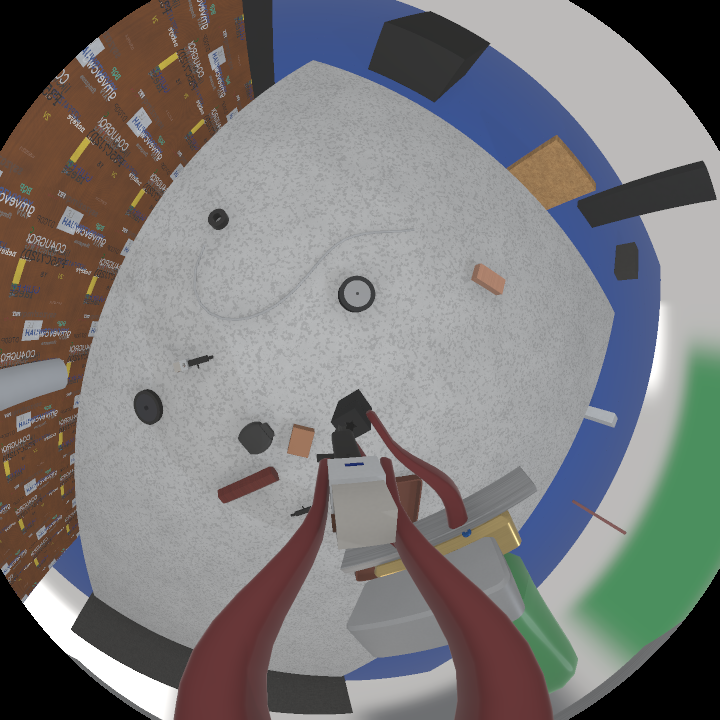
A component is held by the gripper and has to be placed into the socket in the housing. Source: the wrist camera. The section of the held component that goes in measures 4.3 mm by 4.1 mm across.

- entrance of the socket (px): (350, 426)
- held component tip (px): (340, 429)
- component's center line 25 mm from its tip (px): (348, 459)
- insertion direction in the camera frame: [0.06, -0.23, 0.97]
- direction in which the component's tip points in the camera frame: [-0.16, -0.10, 0.98]
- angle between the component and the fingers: 13°
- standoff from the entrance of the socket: 8.2 mm
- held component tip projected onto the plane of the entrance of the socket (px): (343, 420)
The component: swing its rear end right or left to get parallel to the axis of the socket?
left
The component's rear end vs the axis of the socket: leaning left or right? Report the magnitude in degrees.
11° right
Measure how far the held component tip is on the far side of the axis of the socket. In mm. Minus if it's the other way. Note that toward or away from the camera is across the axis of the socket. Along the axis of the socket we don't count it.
-2.0
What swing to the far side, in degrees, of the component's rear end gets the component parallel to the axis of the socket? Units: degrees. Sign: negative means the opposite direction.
10
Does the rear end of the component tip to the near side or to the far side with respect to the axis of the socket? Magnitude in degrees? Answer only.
10° to the near side
